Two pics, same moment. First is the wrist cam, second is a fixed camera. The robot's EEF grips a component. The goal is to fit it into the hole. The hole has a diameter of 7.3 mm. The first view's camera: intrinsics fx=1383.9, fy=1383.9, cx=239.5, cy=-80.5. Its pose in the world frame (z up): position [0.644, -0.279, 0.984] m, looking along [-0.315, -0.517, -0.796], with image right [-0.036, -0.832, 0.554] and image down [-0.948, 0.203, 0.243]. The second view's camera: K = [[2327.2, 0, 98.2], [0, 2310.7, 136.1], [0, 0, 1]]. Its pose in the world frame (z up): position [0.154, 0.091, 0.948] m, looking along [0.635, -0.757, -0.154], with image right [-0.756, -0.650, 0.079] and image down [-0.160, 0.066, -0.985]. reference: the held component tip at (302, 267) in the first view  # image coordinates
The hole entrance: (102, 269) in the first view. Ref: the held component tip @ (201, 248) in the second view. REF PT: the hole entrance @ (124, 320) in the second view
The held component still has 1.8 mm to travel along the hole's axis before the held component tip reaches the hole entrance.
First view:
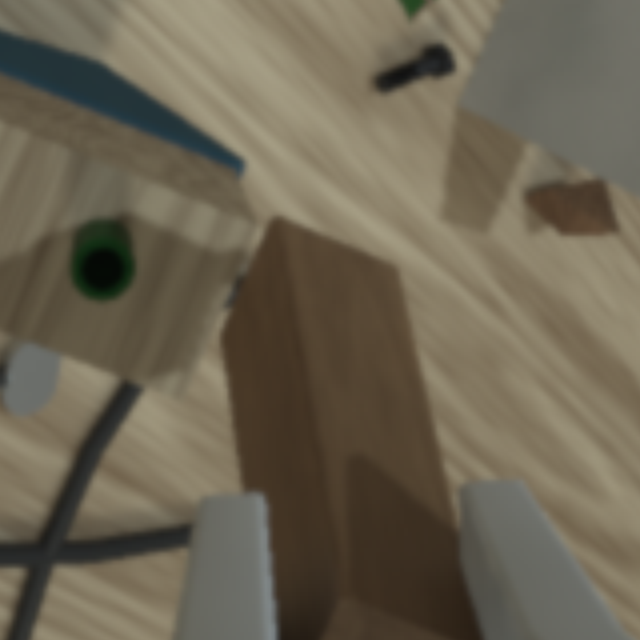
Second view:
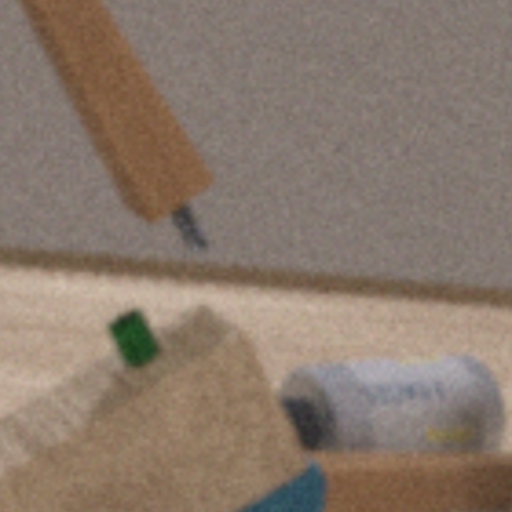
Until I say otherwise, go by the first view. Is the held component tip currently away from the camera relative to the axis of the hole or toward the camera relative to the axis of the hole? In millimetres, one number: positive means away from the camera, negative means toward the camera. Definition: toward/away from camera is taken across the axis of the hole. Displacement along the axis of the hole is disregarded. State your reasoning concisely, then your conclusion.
The first view: tip at (302, 267), hole at (102, 269)
The second view: tip at (201, 248), hole at (124, 320)
Let g be the gap along the axis, d the offset away from the first view's camera, and s the offset to the right in the first view
s ≈ 31.1 mm
In the first view it looks 0.9 mm out along the axis: 0.29 g + 0.93 d - 0.22 s = 0.9
In the second view it looks 8.2 mm out along the axis: 0.93 g - 0.25 d + 0.27 s = 8.2
Solving: g = 1.9 mm, d = 7.7 mm
Answer: 7.7

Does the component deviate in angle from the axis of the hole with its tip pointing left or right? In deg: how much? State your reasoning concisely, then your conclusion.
Tip at (302, 267)
50 mm back along its center line: (325, 389)
If it were straight, that would be at (360, 386)
The difference has a component of 35.1 px left
At about 7.95 px/mm, that's 35.1 / 7.95 = 4.4 mm
Its rear end leans asin(4.4 / 50) = 5° that way, so its tip points right
Answer: right, 5°

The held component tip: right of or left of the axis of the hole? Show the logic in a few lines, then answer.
Tip at (302, 267), hole at (102, 269)
Gap along the axis ≈ 1.8 mm
Pushed straight in, it lands at (300, 264)
Its miss has a component of 193.0 px right
Scale that way ≈ 6.22 px/mm
Offset = 193.0 / 6.22 = 31.0 mm
Answer: right
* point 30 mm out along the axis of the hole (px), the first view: (103, 334)
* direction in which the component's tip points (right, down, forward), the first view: [-0.01, -0.05, 1.00]
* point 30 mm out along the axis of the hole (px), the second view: (75, 222)
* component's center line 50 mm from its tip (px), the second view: (112, 95)
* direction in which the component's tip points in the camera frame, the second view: [0.47, 0.81, 0.35]
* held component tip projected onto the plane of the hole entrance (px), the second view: (203, 253)
